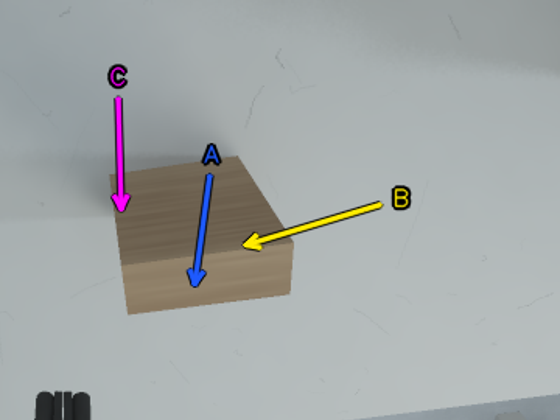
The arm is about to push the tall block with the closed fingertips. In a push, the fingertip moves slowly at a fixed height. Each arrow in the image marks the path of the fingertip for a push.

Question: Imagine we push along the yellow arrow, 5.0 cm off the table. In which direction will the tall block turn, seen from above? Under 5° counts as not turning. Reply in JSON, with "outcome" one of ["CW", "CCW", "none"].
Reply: {"outcome": "CW"}

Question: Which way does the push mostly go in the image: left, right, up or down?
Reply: left

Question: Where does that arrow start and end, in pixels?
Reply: From (379, 204) to (246, 244)
